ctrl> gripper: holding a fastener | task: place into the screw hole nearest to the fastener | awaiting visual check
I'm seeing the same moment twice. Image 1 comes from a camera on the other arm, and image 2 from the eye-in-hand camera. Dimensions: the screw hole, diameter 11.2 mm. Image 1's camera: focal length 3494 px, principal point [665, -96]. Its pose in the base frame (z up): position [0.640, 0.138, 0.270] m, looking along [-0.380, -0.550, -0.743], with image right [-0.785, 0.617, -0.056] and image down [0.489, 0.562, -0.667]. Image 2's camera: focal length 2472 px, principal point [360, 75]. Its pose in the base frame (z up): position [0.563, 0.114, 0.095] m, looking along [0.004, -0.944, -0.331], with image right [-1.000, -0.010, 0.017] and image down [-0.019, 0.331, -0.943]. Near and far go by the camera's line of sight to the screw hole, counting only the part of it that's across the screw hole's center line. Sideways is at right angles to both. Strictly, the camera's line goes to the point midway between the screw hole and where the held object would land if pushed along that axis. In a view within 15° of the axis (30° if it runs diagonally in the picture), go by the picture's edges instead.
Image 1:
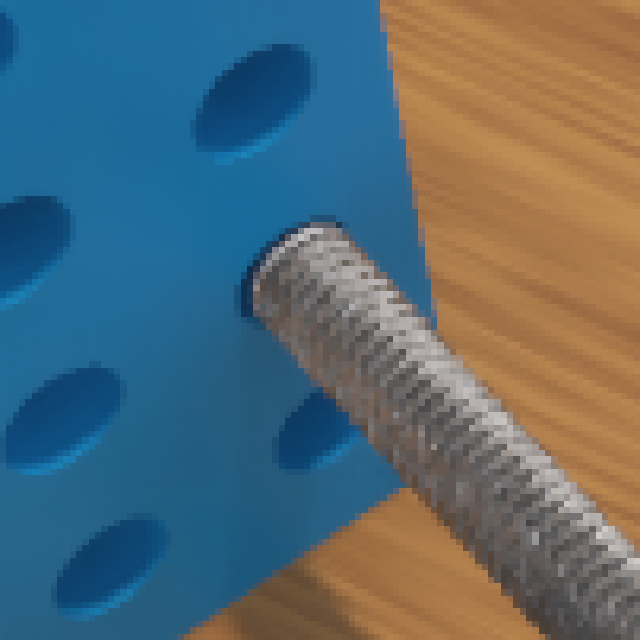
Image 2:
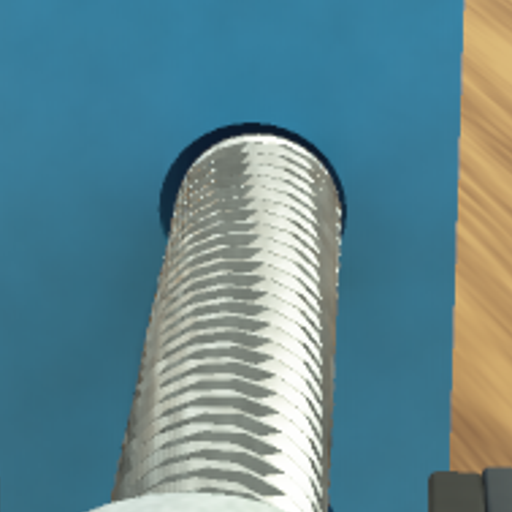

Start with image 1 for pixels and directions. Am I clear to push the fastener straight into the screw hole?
Yes. It's lined up and straight, so push it straight in.
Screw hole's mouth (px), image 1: [293, 272]
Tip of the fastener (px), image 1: [297, 269]
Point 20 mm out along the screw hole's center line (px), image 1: [435, 429]
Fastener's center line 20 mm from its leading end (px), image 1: [439, 426]
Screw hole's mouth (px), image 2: [252, 211]
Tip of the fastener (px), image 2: [258, 208]
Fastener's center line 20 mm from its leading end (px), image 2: [239, 356]
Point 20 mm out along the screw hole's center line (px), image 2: [232, 359]
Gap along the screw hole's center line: 0.1 mm
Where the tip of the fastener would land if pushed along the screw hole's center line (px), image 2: [258, 207]
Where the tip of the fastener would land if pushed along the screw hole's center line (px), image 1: [296, 268]
